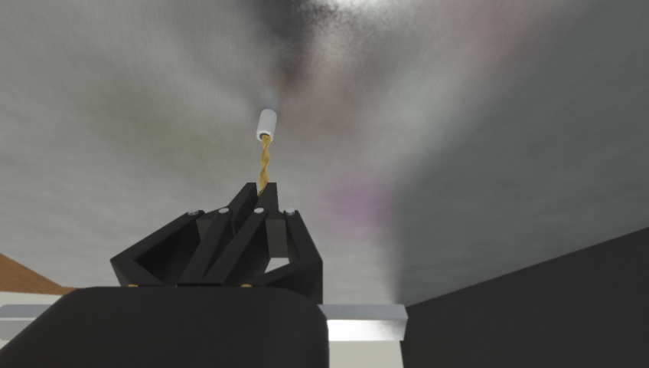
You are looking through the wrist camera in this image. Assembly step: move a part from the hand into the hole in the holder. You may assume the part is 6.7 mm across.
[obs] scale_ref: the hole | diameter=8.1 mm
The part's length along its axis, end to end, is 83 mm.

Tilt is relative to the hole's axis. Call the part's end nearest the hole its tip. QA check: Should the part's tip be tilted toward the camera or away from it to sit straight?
The tip should be tilted 7.6° away from the camera.
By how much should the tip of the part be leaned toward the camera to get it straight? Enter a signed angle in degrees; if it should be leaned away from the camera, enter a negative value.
-7.6°
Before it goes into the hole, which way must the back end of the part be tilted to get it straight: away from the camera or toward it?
The back end must be tilted 7.6° toward the camera.
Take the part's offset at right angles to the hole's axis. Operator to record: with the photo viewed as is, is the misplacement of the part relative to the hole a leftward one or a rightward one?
Rightward
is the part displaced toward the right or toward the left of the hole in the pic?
toward the right
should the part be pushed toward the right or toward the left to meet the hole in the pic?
toward the left
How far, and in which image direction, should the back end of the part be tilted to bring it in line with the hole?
5.5° to the left
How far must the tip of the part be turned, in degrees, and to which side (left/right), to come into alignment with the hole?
5.5 degrees, right
